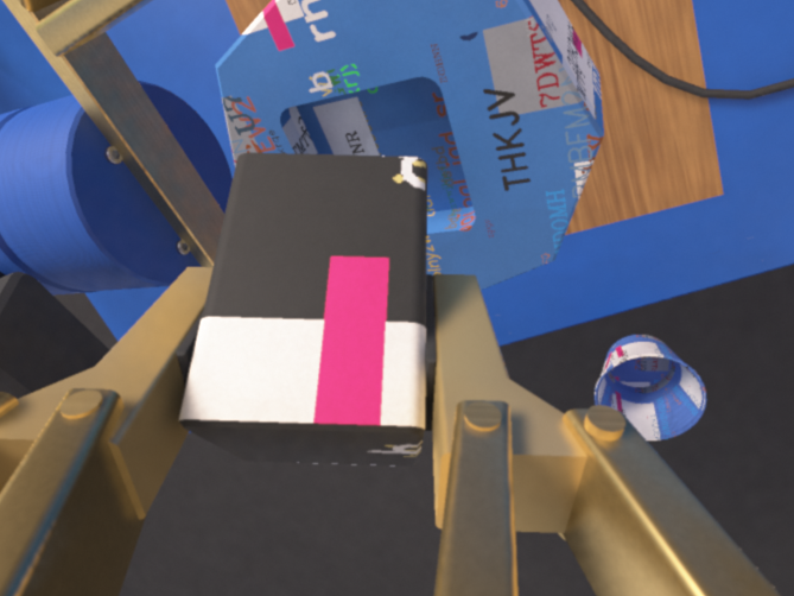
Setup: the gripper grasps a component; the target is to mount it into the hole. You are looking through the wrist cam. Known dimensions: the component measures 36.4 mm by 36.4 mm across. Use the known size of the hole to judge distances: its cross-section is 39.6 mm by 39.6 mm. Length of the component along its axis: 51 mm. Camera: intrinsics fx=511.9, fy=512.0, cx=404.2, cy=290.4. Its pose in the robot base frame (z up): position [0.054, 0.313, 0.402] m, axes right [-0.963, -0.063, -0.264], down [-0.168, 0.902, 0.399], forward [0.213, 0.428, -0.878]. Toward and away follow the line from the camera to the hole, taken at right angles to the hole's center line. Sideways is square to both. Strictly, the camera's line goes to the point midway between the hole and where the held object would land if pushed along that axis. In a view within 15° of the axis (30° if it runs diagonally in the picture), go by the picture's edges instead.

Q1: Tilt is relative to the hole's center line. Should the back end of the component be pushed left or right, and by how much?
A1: Left, 17°

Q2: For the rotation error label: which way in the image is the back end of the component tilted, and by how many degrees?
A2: Right, 17°

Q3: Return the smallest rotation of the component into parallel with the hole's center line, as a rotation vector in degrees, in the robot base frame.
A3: [18, 10, -3]

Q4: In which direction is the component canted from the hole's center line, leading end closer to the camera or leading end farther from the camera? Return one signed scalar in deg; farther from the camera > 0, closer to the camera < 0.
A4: -12

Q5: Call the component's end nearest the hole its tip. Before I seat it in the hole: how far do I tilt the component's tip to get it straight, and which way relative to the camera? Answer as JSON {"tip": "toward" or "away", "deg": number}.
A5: {"tip": "away", "deg": 12}

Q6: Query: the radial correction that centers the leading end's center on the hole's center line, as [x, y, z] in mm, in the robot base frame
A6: [-4.3, 0.6, -0.4]

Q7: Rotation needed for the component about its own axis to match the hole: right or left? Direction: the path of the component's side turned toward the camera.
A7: Left

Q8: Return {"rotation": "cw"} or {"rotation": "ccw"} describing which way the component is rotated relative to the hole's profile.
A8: {"rotation": "cw"}

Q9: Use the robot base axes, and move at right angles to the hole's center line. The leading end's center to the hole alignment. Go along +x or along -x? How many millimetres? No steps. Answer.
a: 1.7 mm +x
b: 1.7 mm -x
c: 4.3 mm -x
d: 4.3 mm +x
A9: c

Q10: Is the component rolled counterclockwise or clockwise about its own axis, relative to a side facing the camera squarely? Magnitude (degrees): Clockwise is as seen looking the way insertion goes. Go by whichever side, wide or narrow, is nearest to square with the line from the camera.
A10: 9° counterclockwise

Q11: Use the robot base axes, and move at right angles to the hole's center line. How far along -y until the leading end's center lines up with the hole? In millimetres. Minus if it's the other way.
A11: -0.6

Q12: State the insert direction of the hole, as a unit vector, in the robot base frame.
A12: [0.04, -0.35, -0.93]

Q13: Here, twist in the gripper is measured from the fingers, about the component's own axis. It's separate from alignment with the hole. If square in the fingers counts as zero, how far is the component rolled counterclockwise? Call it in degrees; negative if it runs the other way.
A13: 0
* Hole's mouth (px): [380, 171]
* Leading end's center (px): [341, 208]
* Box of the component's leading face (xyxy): [240, 152, 423, 251]
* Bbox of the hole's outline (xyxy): [273, 72, 478, 243]
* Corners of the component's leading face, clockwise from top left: [240, 152], [423, 156], [418, 251], [279, 247]
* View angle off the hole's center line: 36°
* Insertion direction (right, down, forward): [0.23, -0.70, 0.68]
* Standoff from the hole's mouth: 16.8 mm
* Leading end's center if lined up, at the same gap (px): [360, 213]
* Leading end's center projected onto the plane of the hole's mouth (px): [363, 167]
